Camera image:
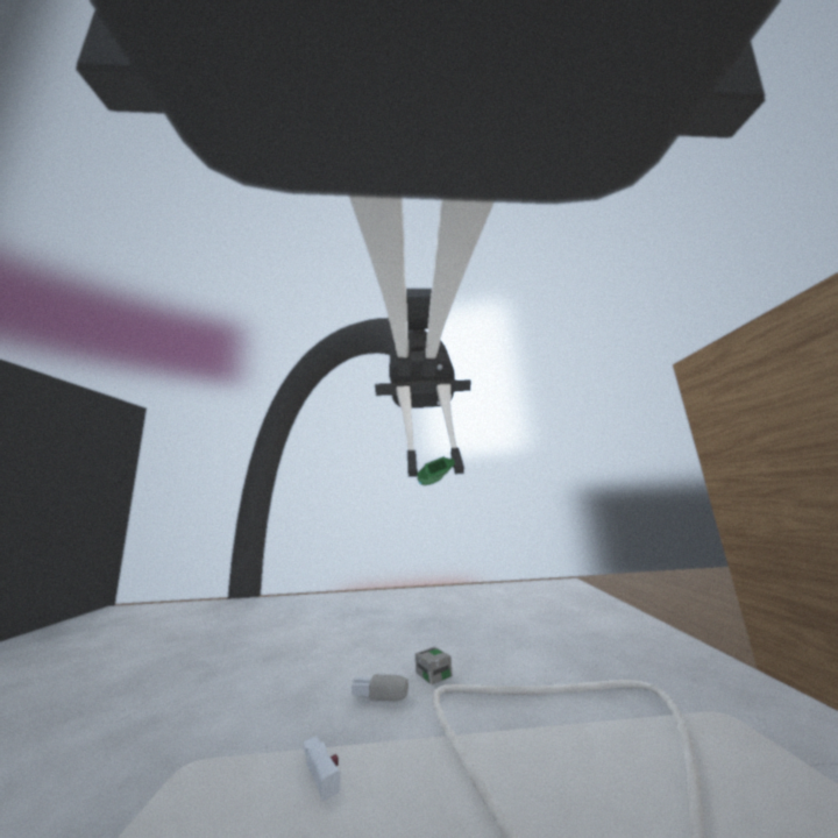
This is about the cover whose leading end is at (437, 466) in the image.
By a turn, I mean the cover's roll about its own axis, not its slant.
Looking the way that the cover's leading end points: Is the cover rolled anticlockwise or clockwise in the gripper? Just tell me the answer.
Clockwise
